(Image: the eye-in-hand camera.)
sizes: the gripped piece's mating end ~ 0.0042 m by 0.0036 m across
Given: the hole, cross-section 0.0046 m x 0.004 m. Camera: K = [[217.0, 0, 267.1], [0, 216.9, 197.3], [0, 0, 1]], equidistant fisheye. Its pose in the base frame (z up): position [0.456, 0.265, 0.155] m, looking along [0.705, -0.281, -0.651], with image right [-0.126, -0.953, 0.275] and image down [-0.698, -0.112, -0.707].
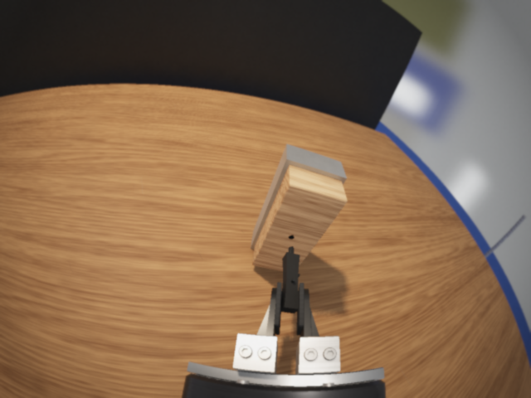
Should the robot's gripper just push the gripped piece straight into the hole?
Yes. It's lined up and straight, so slide it straight in.

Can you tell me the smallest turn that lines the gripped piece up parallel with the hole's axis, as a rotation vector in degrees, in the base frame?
[0, 0, 0]

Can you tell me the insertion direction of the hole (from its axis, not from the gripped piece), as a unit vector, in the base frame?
[0.98, -0.21, 0.00]

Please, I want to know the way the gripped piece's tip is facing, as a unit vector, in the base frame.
[0.98, -0.22, 0.00]
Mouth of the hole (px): (291, 237)
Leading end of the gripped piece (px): (291, 248)
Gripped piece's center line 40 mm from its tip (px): (289, 308)
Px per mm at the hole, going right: 1.5
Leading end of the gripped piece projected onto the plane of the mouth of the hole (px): (291, 237)
